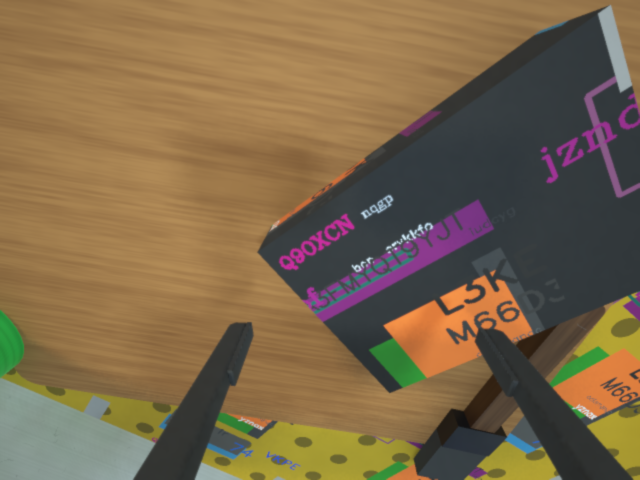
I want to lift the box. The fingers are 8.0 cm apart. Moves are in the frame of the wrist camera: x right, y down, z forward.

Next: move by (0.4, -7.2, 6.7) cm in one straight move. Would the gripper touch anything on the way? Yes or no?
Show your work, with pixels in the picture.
Path of the gripper's tip: (362, 331) to (350, 175)
Height above the table: 5.8 cm to -3.4 cm
After 3.0 cm, a finger hits the box at (456, 261).
Answer: Yes
